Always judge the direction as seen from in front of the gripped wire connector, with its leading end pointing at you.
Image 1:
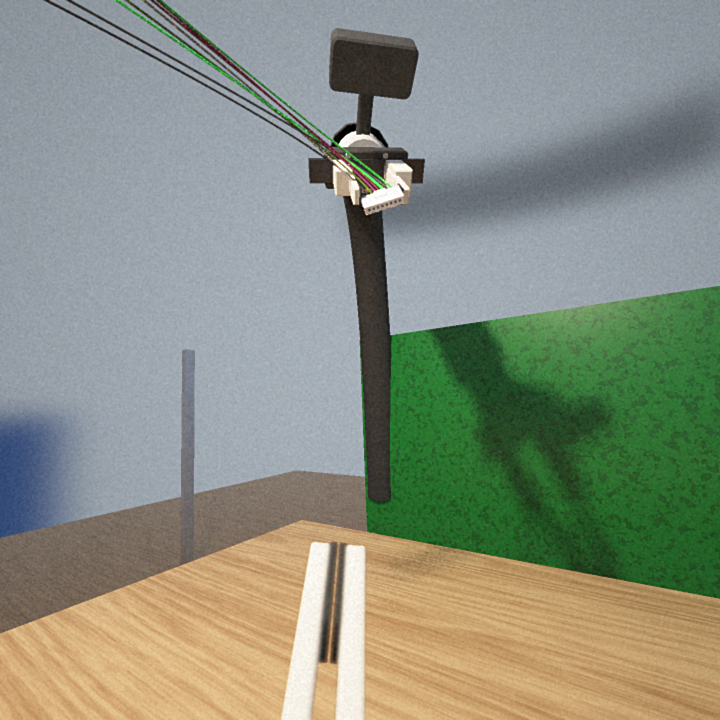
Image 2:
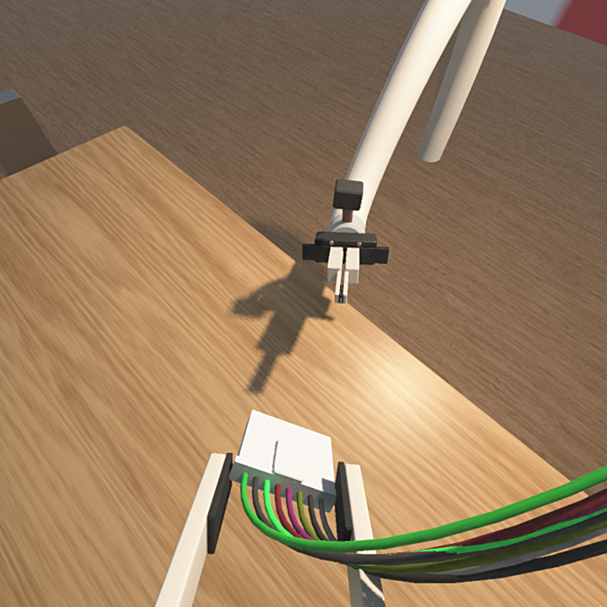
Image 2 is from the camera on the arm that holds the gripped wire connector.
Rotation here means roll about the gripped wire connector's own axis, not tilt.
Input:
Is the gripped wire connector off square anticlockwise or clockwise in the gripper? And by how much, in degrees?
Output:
17.0 degrees anticlockwise
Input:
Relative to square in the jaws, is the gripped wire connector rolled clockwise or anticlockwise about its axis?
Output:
Anticlockwise
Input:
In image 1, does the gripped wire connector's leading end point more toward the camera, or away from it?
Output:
Toward
